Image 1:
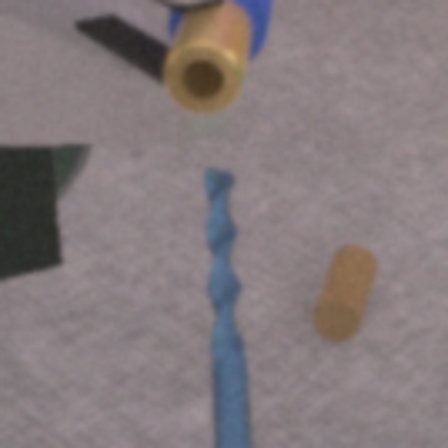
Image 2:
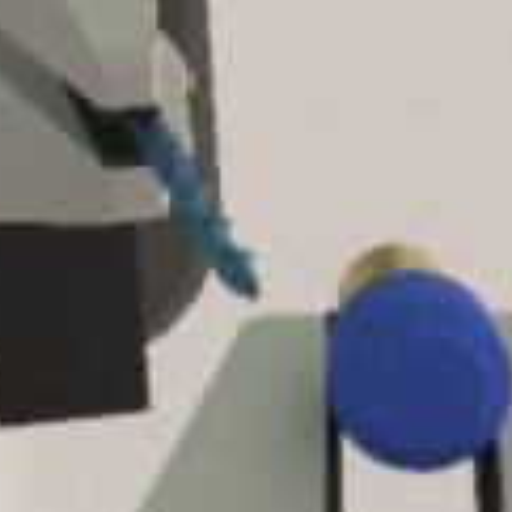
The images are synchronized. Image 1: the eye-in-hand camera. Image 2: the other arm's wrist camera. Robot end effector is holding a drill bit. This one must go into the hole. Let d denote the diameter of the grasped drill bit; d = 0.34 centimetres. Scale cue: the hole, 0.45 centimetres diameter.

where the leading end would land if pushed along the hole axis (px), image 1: [220, 171]
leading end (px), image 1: [219, 174]
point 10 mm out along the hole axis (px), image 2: [384, 268]
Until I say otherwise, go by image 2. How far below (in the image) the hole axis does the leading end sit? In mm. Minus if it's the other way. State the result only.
-1
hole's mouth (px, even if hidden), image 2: [393, 297]
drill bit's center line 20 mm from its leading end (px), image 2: [195, 201]
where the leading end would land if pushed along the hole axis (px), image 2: [246, 283]
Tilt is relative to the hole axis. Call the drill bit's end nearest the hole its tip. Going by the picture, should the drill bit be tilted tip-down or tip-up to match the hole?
tip-up
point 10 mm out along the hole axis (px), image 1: [191, 119]
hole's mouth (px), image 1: [202, 79]
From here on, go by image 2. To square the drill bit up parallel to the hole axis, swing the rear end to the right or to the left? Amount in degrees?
right, 12 degrees
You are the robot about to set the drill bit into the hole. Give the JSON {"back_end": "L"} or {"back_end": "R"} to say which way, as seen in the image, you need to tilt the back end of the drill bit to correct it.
{"back_end": "R"}
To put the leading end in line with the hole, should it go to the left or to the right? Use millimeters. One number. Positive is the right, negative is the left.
11
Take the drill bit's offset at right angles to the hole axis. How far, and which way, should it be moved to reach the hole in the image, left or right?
11 mm right
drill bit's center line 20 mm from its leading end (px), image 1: [226, 301]
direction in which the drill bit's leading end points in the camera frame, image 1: [-0.03, -0.45, 0.89]
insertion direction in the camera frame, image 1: [0.09, -0.26, 0.96]
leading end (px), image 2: [246, 281]
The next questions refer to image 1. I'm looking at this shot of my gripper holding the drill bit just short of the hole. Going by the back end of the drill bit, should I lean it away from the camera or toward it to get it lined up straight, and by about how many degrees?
Toward the camera, 10°
